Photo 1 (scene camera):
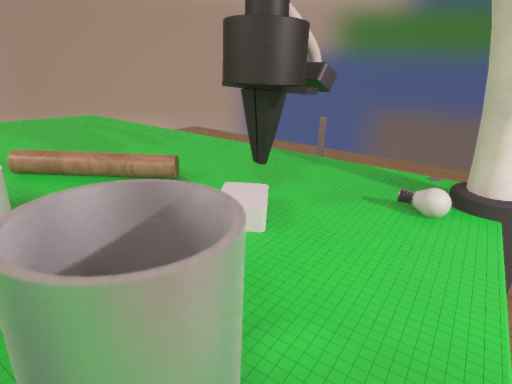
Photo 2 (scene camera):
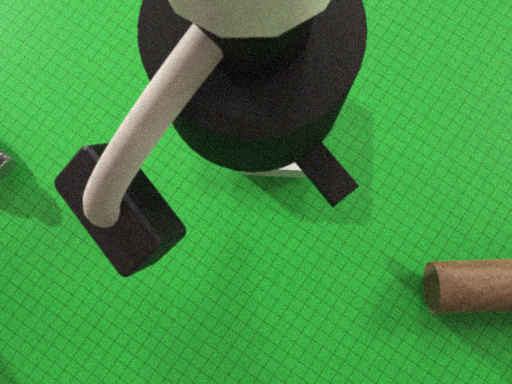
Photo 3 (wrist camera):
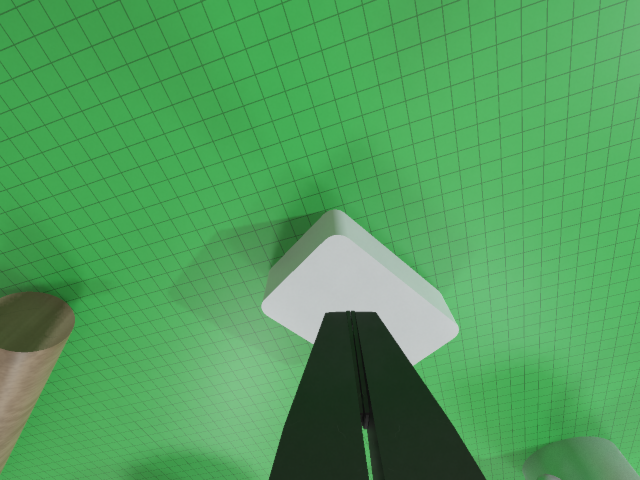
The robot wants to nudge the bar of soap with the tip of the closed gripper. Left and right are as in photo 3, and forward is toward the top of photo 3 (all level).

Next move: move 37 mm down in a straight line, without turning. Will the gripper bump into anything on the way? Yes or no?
Yes
